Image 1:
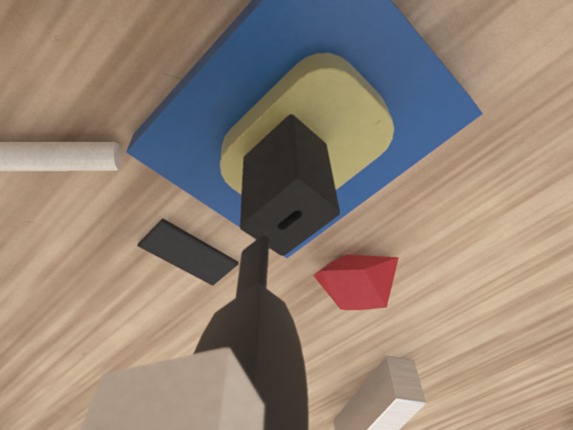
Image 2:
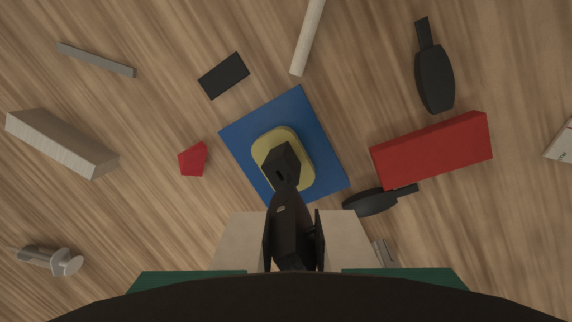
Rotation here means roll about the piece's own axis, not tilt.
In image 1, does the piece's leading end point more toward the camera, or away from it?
Away

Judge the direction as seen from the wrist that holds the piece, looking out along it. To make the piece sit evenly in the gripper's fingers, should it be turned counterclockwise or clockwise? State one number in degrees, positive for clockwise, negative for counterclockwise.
25

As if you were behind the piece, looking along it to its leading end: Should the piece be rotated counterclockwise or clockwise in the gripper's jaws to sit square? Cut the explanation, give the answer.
Clockwise

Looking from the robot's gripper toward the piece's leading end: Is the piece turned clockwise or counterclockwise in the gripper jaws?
Counterclockwise

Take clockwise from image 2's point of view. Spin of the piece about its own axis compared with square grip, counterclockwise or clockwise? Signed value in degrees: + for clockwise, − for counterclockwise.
-25
